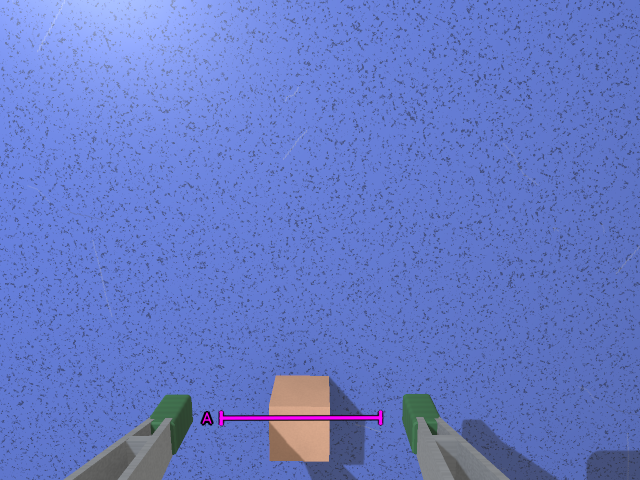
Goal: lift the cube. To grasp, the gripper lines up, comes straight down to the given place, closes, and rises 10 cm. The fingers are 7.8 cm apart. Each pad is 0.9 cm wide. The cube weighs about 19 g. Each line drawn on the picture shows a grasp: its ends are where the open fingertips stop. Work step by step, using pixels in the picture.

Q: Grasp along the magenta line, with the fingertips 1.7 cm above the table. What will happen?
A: Open fingertips: (221, 418) and (380, 417)
Way in: clear.
The fingers overlap it by 1.1 cm from their tips.
Width at the pads: 2.7 cm
Once gripped, the pads press on it head-on.
Weight: about 19 g
Center of mass: (300, 415), 0.1 cm horizontally from the middle of where it's gripped
The pads can hold that.
Answer: It's held firmly, and lifts cleanly.
